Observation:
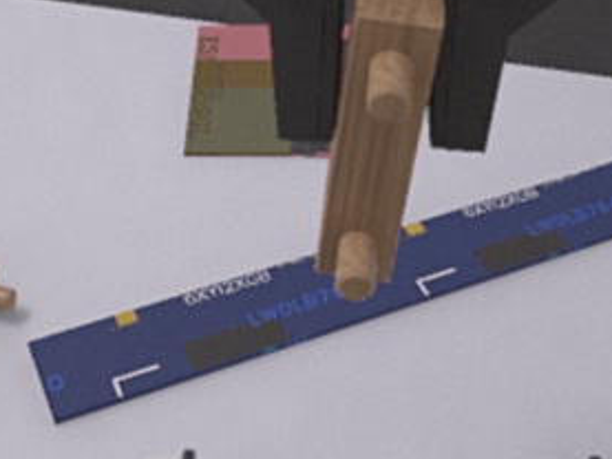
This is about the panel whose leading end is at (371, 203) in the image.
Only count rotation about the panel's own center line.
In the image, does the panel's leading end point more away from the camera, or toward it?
Toward

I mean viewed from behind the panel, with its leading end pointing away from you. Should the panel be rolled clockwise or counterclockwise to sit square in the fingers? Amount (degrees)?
Clockwise, 6°

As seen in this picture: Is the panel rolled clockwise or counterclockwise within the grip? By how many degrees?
Clockwise, 6°
